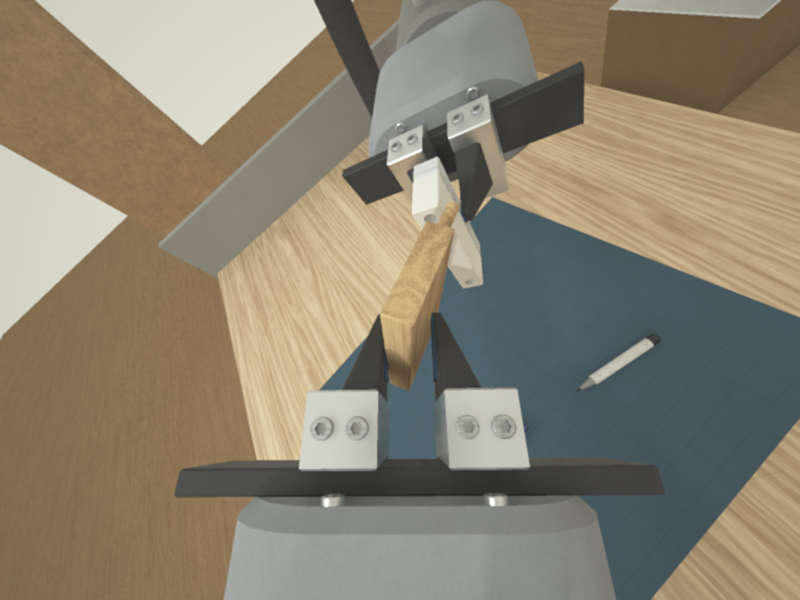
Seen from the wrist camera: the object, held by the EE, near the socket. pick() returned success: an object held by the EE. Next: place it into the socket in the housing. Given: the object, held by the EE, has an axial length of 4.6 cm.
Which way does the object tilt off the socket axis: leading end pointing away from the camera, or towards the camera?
away
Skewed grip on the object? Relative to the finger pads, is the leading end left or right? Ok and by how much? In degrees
23° right
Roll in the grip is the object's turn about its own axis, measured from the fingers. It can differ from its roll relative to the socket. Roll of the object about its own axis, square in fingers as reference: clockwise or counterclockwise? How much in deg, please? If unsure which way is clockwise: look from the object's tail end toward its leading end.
2° clockwise
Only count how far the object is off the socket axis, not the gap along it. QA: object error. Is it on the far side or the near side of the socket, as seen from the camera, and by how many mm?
Near side, 5.8 mm
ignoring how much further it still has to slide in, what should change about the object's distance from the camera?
make it farther
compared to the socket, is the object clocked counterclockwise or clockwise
clockwise
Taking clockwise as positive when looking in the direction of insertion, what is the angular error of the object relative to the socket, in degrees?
27°
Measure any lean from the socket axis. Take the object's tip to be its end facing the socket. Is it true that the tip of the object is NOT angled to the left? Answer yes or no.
yes
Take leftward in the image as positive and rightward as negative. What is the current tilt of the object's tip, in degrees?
-18°
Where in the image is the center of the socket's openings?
(453, 255)
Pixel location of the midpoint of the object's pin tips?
(445, 253)
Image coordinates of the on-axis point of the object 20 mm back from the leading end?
(426, 295)
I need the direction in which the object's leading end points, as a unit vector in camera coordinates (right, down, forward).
[0.38, -0.79, 0.47]
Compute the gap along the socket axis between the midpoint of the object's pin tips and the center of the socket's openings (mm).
3.1
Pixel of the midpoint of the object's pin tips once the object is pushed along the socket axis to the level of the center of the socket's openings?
(444, 246)
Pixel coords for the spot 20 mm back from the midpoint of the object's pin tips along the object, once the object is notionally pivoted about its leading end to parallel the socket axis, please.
(445, 301)
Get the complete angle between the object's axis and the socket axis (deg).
20
